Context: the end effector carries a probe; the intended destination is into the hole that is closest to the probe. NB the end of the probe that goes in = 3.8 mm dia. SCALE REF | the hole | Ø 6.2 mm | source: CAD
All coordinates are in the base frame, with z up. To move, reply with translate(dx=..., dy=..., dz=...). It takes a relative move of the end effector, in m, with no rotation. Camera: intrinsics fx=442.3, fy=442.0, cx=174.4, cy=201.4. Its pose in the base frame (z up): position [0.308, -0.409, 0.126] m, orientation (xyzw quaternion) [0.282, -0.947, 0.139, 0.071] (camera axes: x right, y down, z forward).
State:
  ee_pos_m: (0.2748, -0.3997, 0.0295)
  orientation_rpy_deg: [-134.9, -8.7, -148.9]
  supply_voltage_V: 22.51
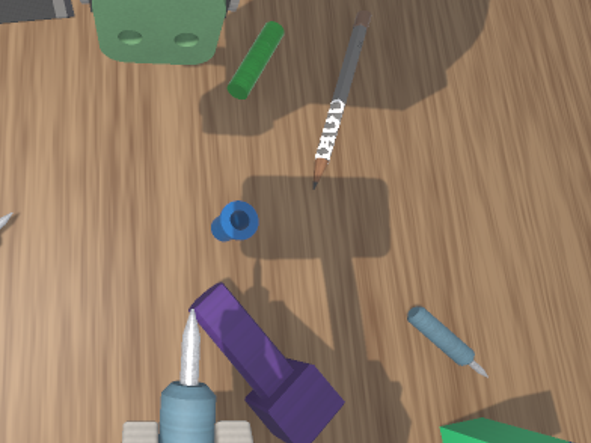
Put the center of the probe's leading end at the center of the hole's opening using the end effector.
translate(dx=0.0351, dy=-0.0554, dz=-0.0014)
